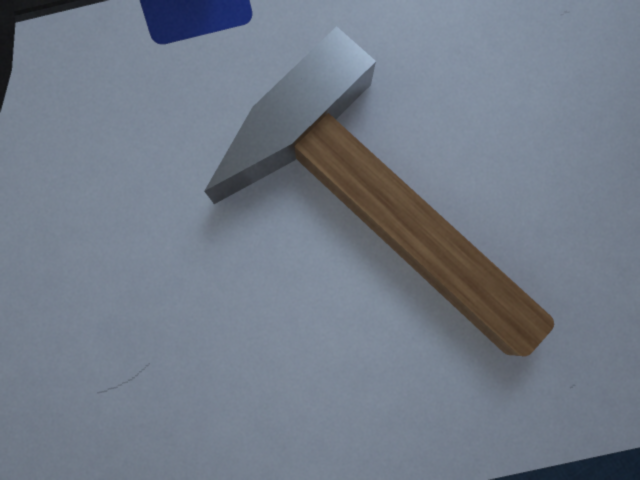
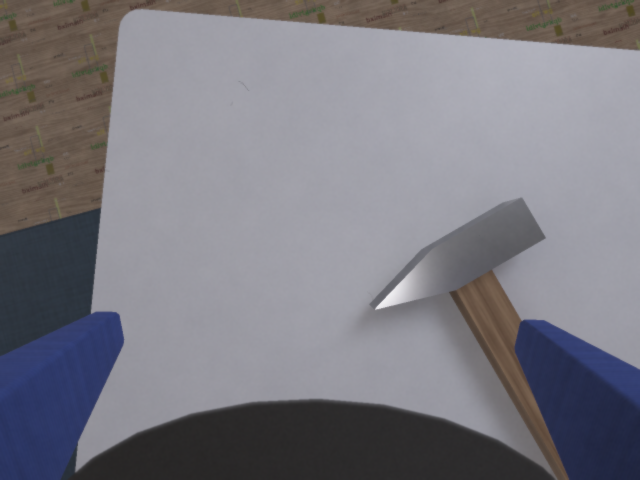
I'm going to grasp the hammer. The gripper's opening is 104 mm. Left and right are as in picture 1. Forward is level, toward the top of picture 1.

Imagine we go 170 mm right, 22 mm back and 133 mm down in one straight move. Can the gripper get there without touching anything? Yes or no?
Yes
